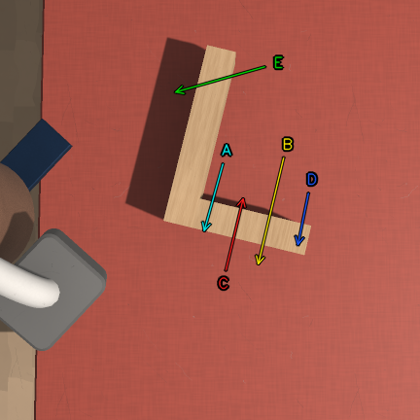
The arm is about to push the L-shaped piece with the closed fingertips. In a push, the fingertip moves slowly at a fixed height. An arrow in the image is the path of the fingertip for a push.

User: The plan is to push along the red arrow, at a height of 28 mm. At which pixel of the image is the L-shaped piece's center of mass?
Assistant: (220, 172)

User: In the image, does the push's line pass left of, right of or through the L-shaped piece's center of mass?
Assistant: Right of it

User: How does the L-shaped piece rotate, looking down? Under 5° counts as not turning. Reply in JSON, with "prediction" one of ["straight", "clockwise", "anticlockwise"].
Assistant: {"prediction": "anticlockwise"}
